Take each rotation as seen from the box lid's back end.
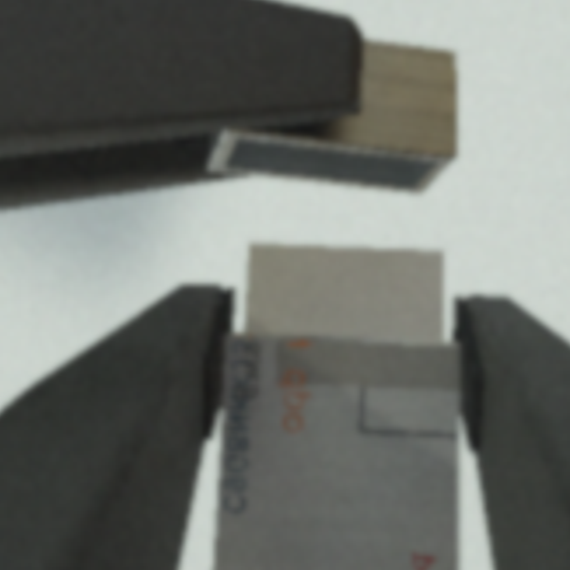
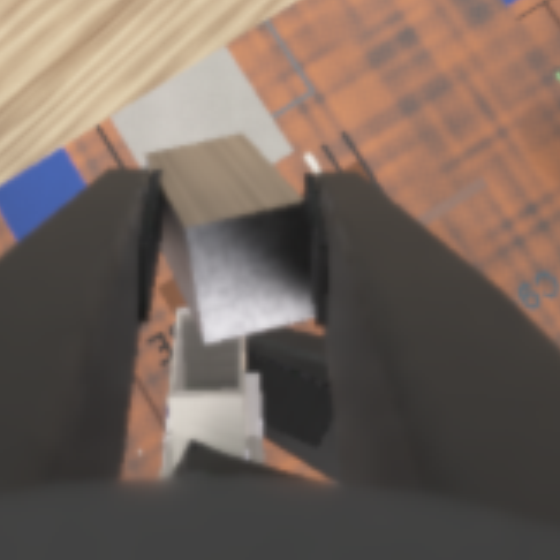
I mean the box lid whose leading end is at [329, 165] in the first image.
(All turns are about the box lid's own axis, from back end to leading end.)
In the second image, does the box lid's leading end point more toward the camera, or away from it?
Away
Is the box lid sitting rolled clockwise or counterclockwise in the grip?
Counterclockwise
